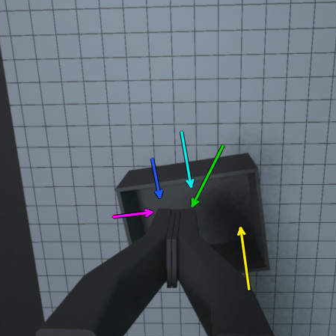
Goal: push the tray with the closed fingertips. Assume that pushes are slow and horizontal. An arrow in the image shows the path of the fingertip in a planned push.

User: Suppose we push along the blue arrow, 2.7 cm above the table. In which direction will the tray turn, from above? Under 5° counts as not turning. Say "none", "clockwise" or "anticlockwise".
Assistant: anticlockwise
